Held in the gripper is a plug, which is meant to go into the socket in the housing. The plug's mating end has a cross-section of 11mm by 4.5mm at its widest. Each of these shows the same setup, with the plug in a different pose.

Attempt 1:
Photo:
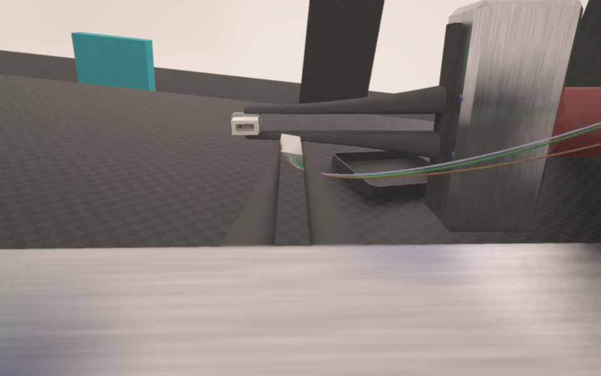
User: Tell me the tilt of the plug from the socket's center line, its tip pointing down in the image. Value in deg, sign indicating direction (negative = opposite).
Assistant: -10.2
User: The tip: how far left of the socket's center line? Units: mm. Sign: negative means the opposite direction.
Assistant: -26.8
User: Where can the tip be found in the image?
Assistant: [290, 138]
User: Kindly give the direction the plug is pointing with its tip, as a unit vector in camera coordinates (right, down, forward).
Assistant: [-0.06, -0.49, 0.87]
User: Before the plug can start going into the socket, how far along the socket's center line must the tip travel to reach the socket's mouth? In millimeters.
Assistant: Unclear when looking along the axis: probably 0 to 23 mm. A look from the side would settle it.

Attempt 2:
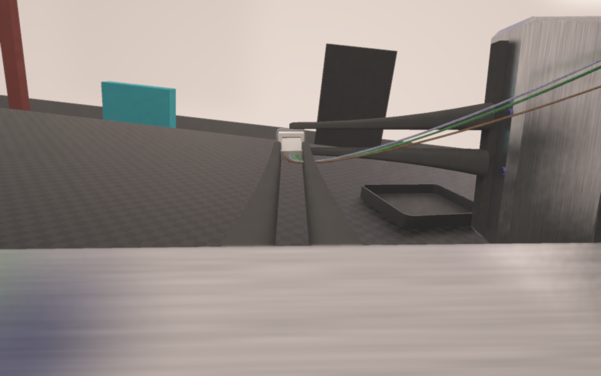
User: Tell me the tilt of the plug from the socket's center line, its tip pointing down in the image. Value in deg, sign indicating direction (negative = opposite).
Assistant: -10.7
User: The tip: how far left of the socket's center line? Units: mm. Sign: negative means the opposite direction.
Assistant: 0.0
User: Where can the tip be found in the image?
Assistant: [291, 141]
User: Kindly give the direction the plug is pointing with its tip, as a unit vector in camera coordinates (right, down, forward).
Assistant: [-0.02, -0.39, 0.92]
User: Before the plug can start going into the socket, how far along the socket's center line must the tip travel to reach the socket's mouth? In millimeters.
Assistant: Unclear when looking along the axis: probably 0 to 18 mm. A look from the side would settle it.

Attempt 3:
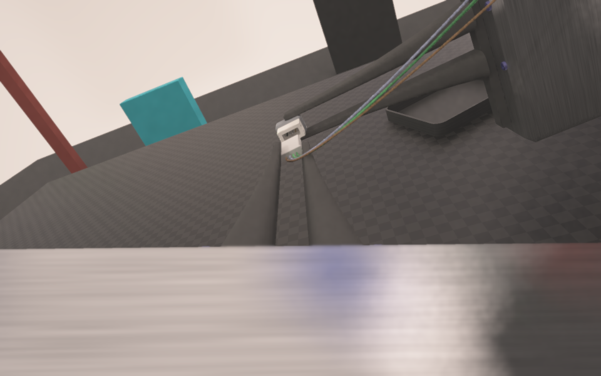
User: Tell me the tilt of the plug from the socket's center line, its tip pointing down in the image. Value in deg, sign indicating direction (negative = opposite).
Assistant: 0.1
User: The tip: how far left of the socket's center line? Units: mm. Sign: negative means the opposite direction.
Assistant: 0.1
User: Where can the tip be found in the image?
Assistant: [291, 141]
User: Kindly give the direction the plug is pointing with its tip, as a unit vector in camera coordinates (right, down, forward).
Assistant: [-0.02, -0.38, 0.92]
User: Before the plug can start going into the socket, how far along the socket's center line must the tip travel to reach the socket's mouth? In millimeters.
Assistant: Unclear when looking along the axis: probably 5 to 29 mm. A look from the side would settle it.

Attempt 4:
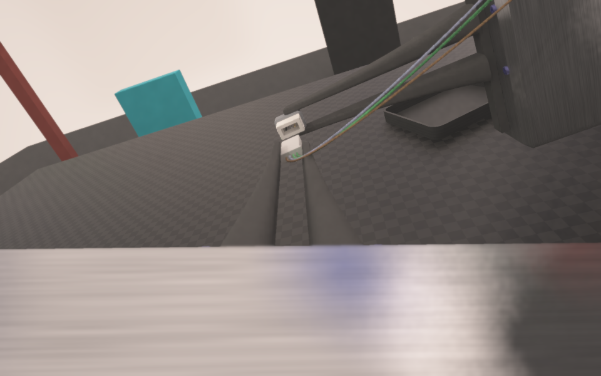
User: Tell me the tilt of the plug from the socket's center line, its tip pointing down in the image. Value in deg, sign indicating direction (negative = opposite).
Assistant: 0.0
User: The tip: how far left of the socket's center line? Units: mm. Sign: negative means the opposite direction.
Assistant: -0.6
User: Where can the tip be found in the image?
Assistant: [291, 141]
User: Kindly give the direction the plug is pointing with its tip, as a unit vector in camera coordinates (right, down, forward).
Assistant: [-0.02, -0.39, 0.92]
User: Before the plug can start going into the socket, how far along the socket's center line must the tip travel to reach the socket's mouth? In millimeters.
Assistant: Unclear when looking along the axis: probably 5 to 29 mm. A look from the side would settle it.

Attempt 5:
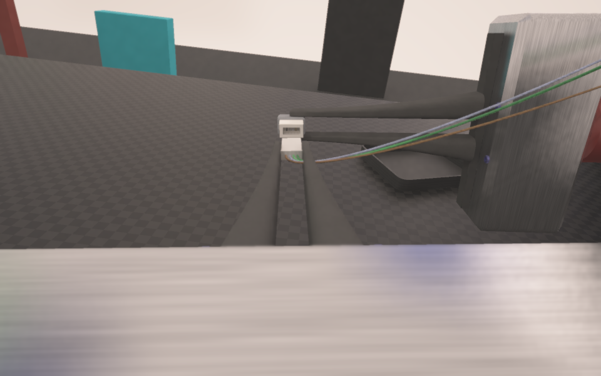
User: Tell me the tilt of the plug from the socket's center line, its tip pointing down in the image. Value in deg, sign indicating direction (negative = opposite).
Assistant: 0.0
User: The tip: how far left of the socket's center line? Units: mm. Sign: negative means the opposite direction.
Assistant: 0.0
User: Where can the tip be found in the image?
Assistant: [291, 141]
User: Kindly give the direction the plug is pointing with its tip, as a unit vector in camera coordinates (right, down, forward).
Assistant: [-0.02, -0.39, 0.92]
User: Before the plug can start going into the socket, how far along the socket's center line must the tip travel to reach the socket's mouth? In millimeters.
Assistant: Unclear when looking along the axis: probably 13 to 37 mm. A look from the side would settle it.

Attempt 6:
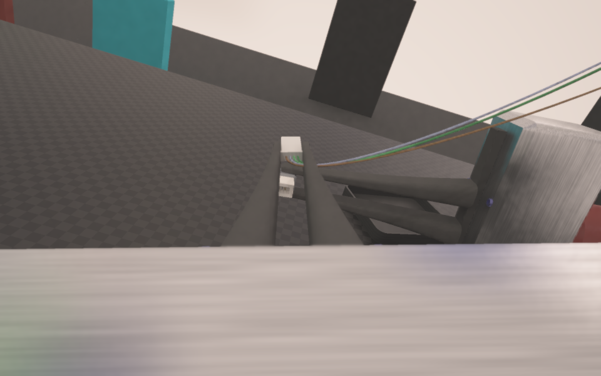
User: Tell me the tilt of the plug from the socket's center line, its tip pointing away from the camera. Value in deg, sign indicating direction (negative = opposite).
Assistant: -3.2
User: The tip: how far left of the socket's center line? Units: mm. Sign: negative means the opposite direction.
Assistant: -5.0
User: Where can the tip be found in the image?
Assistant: [290, 140]
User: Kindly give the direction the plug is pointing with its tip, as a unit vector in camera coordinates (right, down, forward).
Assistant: [-0.04, -0.44, 0.90]
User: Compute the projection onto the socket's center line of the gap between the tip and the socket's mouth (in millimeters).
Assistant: 1.3

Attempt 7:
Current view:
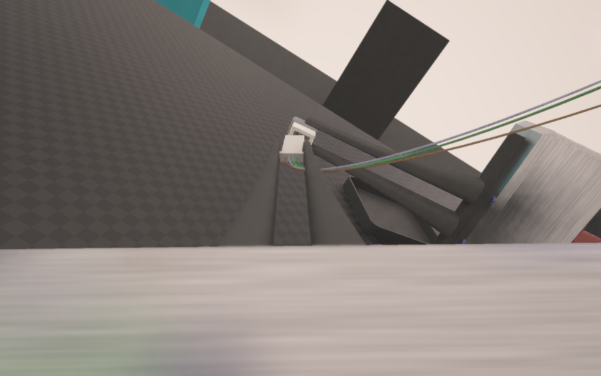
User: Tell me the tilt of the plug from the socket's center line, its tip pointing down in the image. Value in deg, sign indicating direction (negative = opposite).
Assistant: -7.7
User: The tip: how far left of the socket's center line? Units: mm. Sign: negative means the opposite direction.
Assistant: 2.8
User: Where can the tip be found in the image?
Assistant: [294, 138]
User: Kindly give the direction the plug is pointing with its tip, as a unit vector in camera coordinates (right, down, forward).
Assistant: [0.06, -0.49, 0.87]
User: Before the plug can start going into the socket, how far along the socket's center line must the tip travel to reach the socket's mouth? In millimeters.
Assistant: Unclear when looking along the axis: probably 9 to 33 mm. A look from the side would settle it.

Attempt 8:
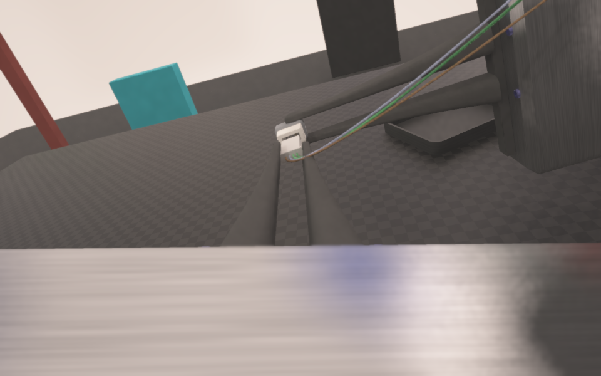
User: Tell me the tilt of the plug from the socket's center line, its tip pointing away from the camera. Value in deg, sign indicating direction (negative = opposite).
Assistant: 0.0
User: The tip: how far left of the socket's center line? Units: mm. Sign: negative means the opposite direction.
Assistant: 0.0
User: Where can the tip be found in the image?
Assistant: [291, 141]
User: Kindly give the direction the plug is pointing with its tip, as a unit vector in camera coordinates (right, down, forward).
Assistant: [-0.02, -0.39, 0.92]
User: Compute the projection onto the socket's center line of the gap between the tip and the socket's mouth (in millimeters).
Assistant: 5.3
